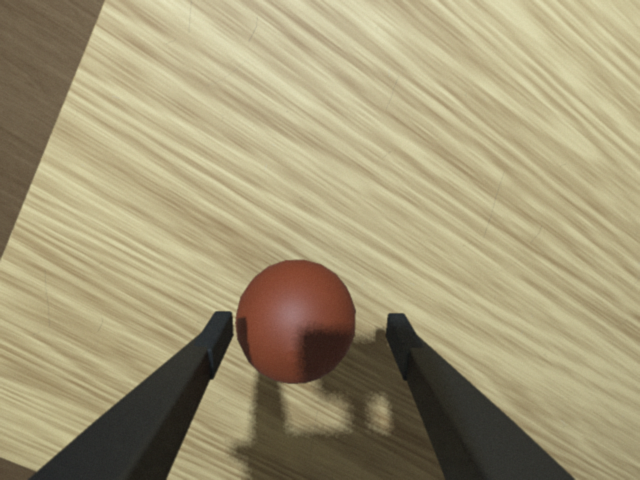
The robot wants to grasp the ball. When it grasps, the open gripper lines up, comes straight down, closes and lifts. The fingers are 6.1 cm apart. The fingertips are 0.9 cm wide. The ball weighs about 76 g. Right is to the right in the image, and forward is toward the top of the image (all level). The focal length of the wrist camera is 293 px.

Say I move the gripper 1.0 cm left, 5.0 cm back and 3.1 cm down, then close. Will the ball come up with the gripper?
No.

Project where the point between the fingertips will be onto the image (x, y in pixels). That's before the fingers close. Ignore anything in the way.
[293, 375]

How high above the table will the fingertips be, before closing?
3.5 cm

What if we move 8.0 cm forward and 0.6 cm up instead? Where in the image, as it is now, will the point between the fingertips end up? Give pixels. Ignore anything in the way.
[308, 105]

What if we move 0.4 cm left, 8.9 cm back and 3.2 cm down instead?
[306, 431]

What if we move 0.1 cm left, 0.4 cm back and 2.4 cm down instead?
[309, 305]

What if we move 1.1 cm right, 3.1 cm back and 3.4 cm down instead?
[331, 340]

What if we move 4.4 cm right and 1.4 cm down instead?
[408, 306]

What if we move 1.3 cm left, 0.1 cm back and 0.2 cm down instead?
[278, 323]
